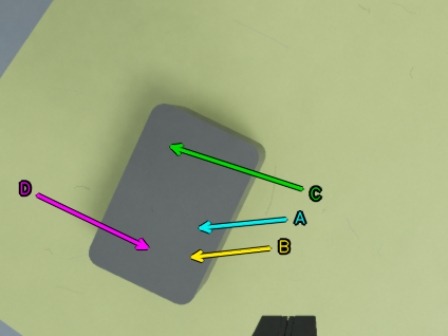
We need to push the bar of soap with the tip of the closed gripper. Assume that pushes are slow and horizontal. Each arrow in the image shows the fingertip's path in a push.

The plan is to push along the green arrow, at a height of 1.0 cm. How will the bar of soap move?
It slides, and turns counterclockwise by about 50° (seen from above).
